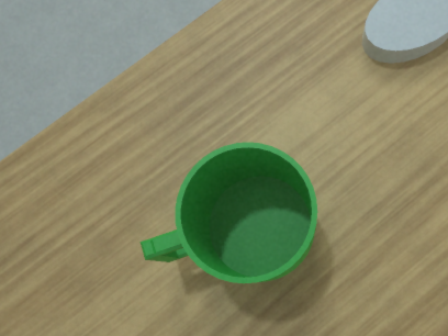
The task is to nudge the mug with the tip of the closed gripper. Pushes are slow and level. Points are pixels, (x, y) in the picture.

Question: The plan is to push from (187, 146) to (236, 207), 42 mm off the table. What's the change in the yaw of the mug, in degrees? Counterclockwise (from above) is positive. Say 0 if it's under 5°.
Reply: 0
